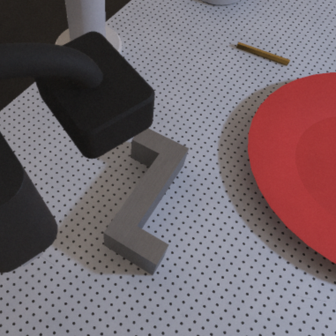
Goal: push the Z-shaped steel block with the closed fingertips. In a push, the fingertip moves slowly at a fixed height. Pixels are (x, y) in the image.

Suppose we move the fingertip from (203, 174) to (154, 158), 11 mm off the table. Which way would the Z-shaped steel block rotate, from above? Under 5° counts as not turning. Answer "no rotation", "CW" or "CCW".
CCW

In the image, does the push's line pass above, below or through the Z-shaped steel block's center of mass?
Above it

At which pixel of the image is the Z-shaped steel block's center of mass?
(147, 195)

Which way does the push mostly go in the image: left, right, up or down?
left
